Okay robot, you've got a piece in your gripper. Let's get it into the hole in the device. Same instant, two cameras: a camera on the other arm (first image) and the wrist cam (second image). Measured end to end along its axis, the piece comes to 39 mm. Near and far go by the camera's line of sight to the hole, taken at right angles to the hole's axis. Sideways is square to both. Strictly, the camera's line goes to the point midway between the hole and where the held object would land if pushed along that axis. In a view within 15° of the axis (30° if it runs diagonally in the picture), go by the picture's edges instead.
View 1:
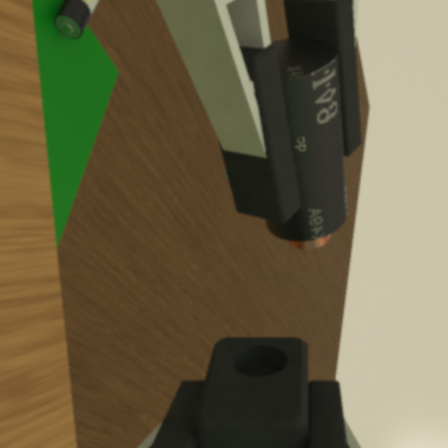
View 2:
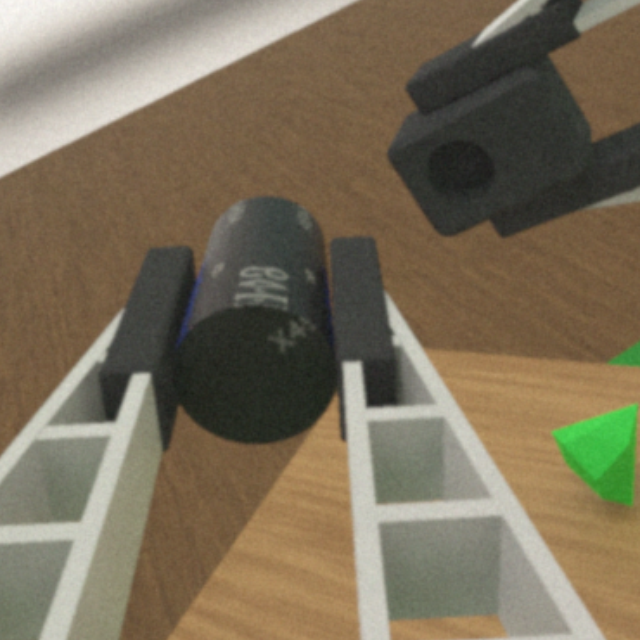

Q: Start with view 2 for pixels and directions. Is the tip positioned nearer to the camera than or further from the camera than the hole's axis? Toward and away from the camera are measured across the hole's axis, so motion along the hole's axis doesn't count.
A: Further
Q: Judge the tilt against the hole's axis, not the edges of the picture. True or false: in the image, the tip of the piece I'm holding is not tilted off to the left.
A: False
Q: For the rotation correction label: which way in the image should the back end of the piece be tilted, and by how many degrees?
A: Left, 14°
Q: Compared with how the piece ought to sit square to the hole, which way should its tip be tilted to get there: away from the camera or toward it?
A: Toward it
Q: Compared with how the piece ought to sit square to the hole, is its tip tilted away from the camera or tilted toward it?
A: Away from the camera
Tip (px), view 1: (309, 237)
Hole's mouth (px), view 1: (259, 360)
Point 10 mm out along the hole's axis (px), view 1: (257, 315)
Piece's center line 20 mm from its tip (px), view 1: (297, 155)
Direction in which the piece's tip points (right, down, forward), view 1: [0.13, 0.70, 0.70]
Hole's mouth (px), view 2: (460, 171)
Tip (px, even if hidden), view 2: (269, 234)
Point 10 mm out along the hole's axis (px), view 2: (452, 197)
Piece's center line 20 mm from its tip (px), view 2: (262, 296)
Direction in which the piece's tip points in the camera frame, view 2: [-0.02, -0.36, 0.93]
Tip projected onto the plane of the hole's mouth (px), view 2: (296, 195)
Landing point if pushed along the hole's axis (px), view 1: (309, 296)
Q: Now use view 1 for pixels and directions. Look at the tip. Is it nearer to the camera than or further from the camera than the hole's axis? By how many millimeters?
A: Further, 27 mm
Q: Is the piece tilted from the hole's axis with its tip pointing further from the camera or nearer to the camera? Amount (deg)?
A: Further, 15°
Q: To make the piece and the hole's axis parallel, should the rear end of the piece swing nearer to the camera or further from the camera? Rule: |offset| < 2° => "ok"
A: Further
